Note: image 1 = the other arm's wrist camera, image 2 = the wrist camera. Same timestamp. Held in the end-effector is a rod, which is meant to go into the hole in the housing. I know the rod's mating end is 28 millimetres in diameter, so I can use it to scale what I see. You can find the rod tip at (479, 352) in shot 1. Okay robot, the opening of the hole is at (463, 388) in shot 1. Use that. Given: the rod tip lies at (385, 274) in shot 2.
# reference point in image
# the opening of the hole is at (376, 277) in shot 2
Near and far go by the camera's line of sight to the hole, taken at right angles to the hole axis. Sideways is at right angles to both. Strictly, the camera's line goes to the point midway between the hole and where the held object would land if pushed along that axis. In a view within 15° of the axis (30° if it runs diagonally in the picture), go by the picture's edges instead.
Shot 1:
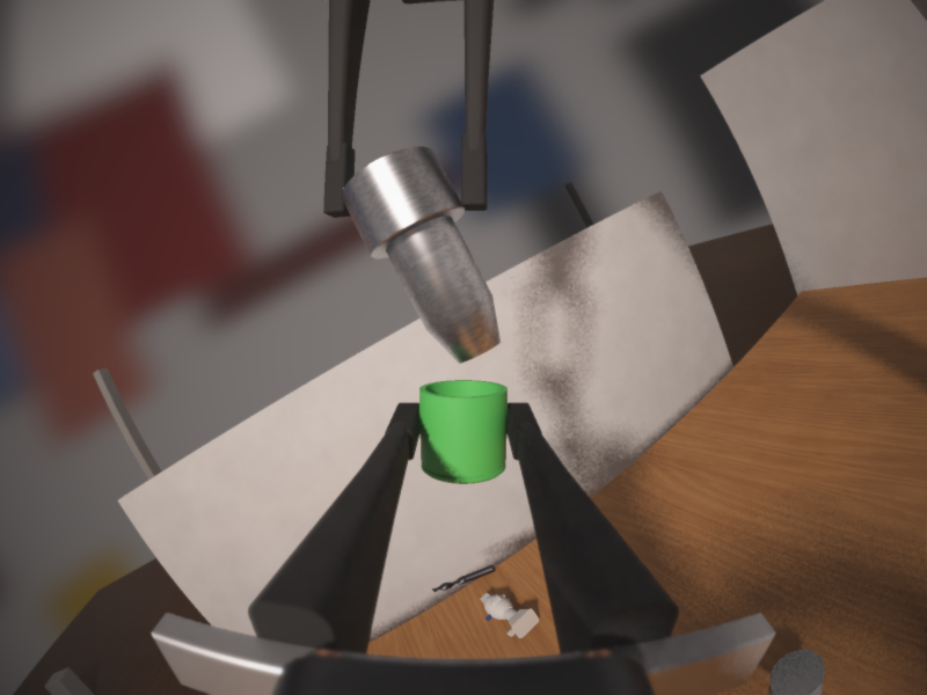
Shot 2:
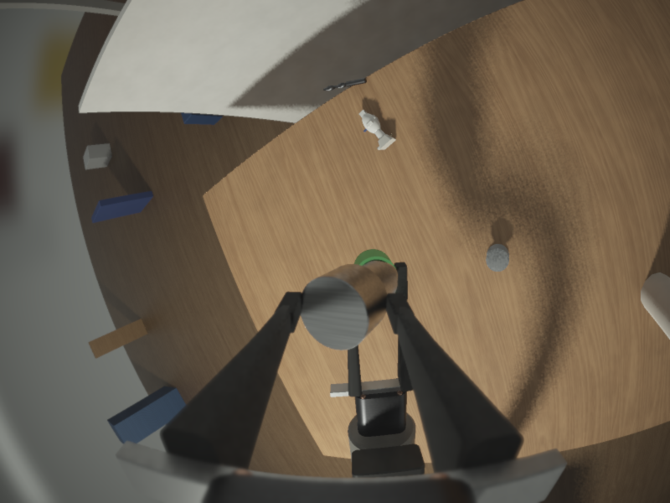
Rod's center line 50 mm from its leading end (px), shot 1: (419, 234)
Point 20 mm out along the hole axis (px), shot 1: (463, 333)
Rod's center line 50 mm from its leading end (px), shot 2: (355, 297)
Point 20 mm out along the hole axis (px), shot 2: (378, 285)
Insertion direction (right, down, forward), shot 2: [0.03, -0.19, 0.98]
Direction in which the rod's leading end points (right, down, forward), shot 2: [0.49, -0.19, 0.85]
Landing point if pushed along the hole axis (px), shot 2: (383, 270)
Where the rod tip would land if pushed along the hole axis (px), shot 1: (479, 385)
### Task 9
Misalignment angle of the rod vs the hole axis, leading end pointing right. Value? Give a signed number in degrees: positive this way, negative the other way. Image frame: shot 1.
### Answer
27
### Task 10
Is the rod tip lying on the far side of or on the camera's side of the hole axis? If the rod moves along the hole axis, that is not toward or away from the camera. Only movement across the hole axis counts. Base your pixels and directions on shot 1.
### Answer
Far side
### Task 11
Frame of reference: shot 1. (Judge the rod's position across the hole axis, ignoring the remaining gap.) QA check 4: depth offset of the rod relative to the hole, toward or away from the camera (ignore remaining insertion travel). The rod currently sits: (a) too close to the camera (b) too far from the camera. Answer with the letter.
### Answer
b
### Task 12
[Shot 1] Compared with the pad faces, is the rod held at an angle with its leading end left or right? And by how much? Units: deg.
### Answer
Right, 27°
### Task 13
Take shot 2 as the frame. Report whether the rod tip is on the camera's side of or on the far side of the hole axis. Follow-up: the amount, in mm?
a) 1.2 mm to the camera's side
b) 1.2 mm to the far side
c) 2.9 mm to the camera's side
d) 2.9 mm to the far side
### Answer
c
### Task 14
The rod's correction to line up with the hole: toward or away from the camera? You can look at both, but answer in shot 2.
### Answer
Away
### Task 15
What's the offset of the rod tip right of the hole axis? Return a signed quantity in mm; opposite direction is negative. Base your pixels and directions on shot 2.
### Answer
7.3
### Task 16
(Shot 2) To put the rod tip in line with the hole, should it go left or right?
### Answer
Left
